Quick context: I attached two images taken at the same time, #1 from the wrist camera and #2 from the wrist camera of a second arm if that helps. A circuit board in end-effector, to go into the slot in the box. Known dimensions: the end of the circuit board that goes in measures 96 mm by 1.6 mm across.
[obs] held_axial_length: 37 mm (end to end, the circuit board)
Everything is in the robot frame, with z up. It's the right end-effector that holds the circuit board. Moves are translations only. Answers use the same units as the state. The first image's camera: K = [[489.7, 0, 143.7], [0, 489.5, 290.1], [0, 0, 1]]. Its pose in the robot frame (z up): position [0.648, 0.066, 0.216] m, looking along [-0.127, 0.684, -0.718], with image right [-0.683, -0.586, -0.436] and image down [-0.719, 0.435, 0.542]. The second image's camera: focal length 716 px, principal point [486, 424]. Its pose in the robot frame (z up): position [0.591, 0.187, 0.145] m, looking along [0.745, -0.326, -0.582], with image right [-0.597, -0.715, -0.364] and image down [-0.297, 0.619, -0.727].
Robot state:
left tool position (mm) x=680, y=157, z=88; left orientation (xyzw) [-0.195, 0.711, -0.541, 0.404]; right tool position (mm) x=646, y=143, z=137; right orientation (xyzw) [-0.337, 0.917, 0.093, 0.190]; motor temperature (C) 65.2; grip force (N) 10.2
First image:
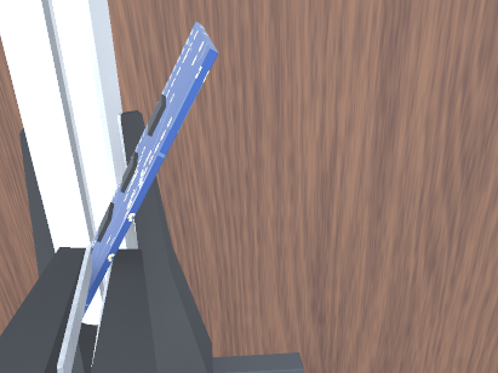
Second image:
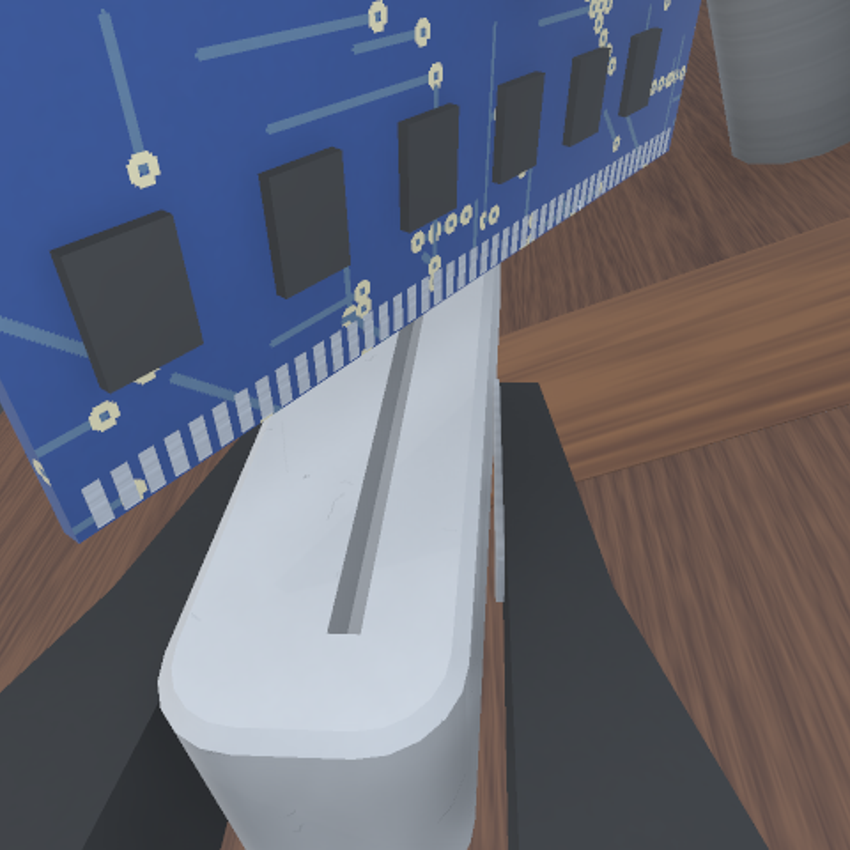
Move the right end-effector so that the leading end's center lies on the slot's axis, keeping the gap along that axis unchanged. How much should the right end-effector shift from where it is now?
x=12, y=1, z=3
